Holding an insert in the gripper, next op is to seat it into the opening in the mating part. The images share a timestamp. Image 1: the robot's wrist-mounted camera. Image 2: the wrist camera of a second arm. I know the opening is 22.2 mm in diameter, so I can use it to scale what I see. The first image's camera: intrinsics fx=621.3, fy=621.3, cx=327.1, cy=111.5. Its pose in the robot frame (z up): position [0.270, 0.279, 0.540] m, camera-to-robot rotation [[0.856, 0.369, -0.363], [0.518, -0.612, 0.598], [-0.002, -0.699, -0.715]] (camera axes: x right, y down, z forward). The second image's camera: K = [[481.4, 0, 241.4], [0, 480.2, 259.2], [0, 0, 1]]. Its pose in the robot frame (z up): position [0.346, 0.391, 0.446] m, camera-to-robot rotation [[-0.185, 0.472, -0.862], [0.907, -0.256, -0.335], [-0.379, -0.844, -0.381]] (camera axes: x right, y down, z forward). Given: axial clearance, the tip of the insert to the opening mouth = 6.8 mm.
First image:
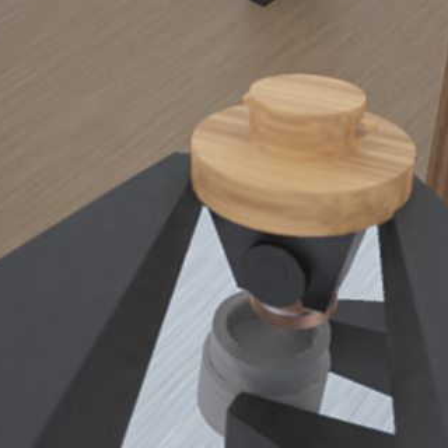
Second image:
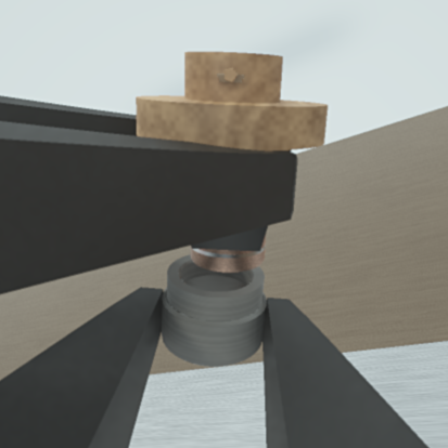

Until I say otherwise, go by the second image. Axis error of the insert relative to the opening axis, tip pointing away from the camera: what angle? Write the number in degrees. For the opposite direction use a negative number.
-5

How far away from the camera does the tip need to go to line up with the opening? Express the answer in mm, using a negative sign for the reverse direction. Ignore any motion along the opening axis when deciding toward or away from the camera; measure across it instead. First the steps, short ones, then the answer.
The second image: tip at (227, 259), opening at (216, 272)
The first image: tip at (293, 301), opening at (272, 325)
Let g be the gap along the axis, d the offset away from the second image's camera, and s the offset to the right in the second image
s ≈ 3.2 mm
In the second image it looks 4.3 mm out along the axis: 0.89 g + 0.46 d - 0.01 s = 4.3
In the first image it looks 4.3 mm across the axis (right is positive): -0.97 d + 0.26 s = 4.3
Solving: g = 6.7 mm, d = -3.6 mm
Final answer: 3.6

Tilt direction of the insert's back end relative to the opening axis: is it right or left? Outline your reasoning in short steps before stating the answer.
Tip at (227, 259)
50 mm back along its center line: (233, 80)
If it were straight, that would be at (239, 81)
The difference has a component of 6.5 px left
At about 3.9 px/mm, that's 6.5 / 3.9 = 1.7 mm
Its back end leans asin(1.7 / 50) = 2° that way, so its tip points right
Final answer: Left

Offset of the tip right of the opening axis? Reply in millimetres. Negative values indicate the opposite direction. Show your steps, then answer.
Tip at (227, 259), opening at (216, 272)
Gap along the axis ≈ 6.8 mm
Pushed straight in, it lands at (226, 278)
Its miss has a component of 10.4 px right
Scale that way ≈ 3.26 px/mm
Offset = 10.4 / 3.26 = 3.2 mm
Final answer: 3.2
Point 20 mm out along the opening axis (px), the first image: (284, 259)
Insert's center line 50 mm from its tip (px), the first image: (306, 118)
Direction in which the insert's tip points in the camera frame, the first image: [-0.08, 0.93, 0.36]
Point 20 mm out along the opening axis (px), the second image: (219, 212)
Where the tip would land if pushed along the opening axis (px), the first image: (289, 322)

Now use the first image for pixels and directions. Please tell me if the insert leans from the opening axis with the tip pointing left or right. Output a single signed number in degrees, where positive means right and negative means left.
6

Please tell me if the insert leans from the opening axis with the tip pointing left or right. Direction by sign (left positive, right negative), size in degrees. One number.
-6
